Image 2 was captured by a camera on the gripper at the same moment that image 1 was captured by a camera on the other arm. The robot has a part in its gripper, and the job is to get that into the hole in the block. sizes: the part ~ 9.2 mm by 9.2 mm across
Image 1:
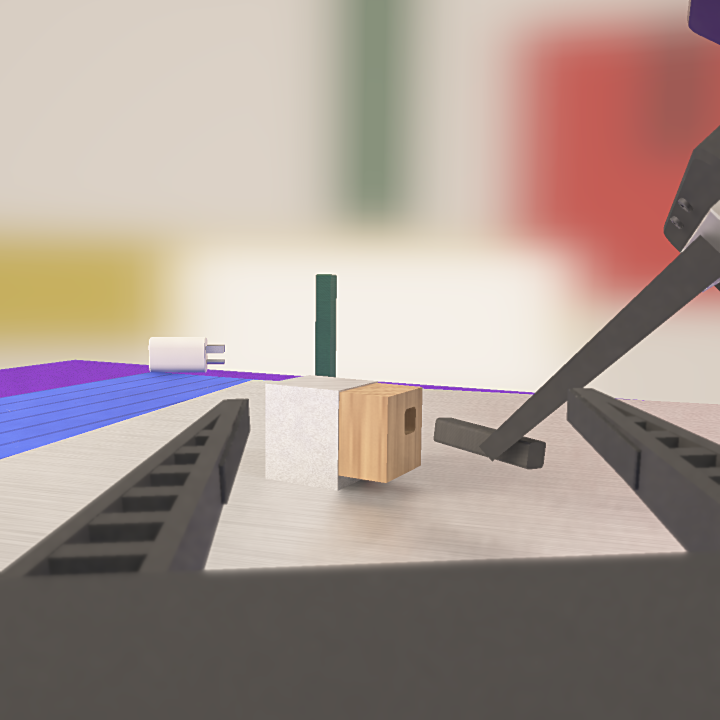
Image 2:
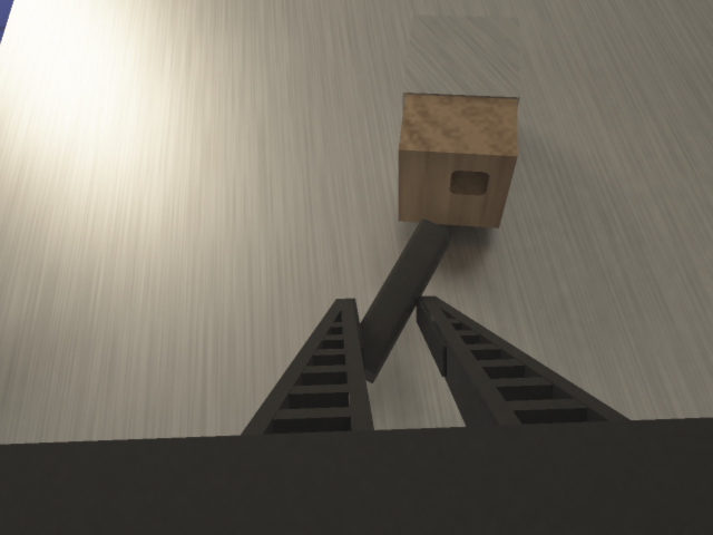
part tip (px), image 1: (443, 429)
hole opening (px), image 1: (410, 420)
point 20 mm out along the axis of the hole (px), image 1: (457, 426)
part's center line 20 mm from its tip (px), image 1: (483, 440)
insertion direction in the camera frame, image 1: [-0.87, -0.06, 0.48]
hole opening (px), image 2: (469, 183)
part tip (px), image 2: (435, 233)
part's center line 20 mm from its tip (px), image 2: (401, 292)
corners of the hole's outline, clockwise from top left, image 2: (451, 170), (490, 172), (485, 196), (448, 193)
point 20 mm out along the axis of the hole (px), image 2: (466, 242)
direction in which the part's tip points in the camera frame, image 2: [0.49, -0.78, 0.38]
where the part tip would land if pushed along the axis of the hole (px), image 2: (439, 181)
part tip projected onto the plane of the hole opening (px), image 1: (400, 424)

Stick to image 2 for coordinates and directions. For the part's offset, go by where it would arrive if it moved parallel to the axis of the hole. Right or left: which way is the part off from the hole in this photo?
It's off to the left.

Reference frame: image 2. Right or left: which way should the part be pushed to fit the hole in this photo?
It should be pushed to the right.

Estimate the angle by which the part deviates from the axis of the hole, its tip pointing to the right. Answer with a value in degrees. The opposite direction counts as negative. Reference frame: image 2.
22

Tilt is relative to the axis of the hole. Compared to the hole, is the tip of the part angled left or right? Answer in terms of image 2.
Right.

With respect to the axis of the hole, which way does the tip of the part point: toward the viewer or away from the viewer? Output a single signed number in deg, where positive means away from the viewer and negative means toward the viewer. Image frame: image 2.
-1

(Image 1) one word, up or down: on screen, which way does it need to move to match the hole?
up

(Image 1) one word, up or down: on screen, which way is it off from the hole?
down
